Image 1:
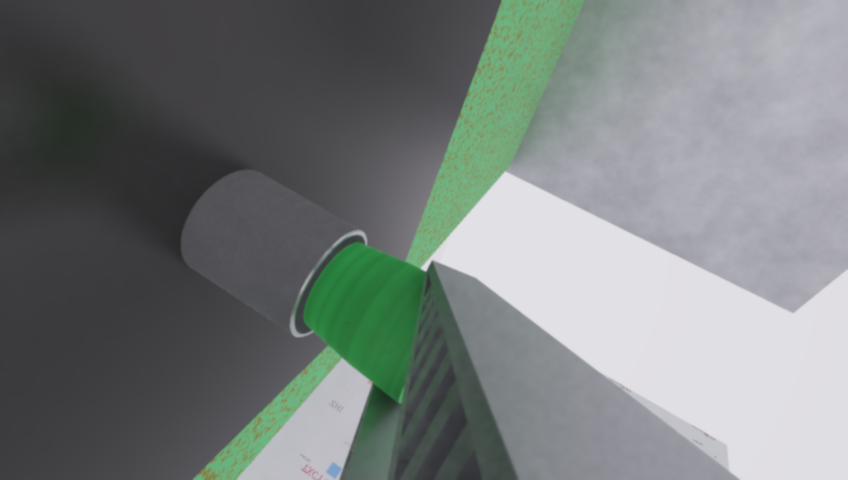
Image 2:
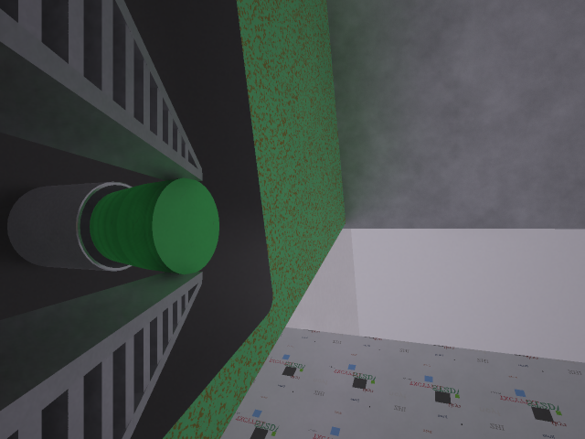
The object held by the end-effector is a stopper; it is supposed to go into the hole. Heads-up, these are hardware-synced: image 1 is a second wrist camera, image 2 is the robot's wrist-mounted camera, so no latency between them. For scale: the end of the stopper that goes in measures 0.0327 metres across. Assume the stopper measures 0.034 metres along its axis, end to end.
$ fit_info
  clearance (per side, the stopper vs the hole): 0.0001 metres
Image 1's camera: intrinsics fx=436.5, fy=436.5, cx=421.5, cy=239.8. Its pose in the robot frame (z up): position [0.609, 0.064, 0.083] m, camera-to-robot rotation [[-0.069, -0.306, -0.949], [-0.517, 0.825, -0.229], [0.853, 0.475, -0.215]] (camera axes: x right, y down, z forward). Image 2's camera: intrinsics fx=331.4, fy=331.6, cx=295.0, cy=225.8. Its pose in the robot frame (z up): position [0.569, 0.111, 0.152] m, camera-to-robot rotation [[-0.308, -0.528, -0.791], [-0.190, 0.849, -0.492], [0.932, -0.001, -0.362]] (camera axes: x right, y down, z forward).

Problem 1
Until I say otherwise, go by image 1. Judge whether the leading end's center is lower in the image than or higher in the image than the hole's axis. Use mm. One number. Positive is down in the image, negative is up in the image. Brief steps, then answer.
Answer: Leading end at (336, 284), hole at (332, 284)
Gap along the axis ≈ 0.7 mm
Pushed straight in, it lands at (334, 283)
Its miss has a component of 1.8 px up in the image
Scale that way ≈ 3.49 px/mm
Offset = 1.8 / 3.49 = 0.5 mm
So: -0.5

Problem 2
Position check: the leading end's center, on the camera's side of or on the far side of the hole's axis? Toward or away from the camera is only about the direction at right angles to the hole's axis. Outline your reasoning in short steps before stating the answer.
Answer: Image 1: leading end at (336, 284), hole at (332, 284)
Image 2: leading end at (123, 226), hole at (119, 226)
Let g be the gap along the axis, d the offset away from image 1's camera, and s the offset downward in image 1
s ≈ -0.5 mm
In image 1 it looks 1.0 mm out along the axis: 0.94 g + 0.33 d = 1.0
In image 2 it looks 0.1 mm across the axis (down is positive): 0.49 d + 0.87 s = 0.1
Solving: g = 0.7 mm, d = 1.1 mm
So: Far side

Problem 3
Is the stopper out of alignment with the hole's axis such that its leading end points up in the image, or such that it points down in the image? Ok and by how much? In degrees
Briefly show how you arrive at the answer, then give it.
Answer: Leading end at (336, 284)
20 mm back along its center line: (393, 320)
If it were straight, that would be at (394, 319)
The difference has a component of 1.1 px down in the image
At about 3.61 px/mm, that's 1.1 / 3.61 = 0.3 mm
Its tail end leans asin(0.3 / 20) = 1° that way, so its leading end points up in the image
So: Up, 1°
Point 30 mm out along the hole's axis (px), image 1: (420, 338)
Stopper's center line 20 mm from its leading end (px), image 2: (161, 226)
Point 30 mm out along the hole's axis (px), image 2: (180, 226)
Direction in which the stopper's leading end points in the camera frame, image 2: [-0.92, 0.00, 0.40]
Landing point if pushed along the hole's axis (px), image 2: (122, 226)
